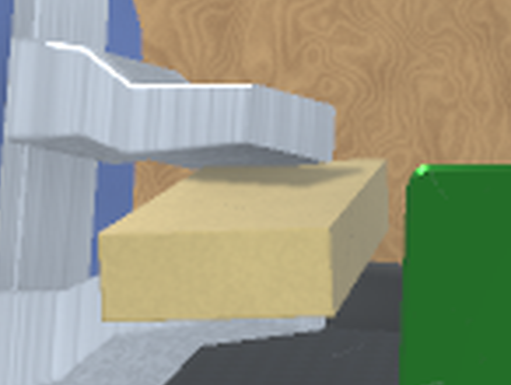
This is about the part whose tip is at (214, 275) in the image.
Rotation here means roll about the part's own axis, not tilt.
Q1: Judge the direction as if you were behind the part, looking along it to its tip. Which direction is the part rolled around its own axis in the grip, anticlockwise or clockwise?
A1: Clockwise
